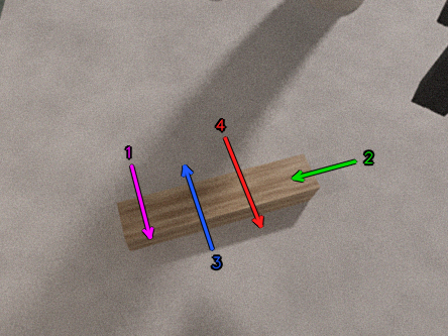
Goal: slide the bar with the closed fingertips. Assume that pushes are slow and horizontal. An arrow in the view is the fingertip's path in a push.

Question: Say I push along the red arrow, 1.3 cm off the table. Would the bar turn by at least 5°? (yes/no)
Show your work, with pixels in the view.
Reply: The push goes from (225, 138) to (260, 225).
In the view, it goes mostly down.
The center of mass is at (218, 201).
The push's line passes right of the center of mass.
Pushing down, right of the center of mass, turns it clockwise.
Answer: yes
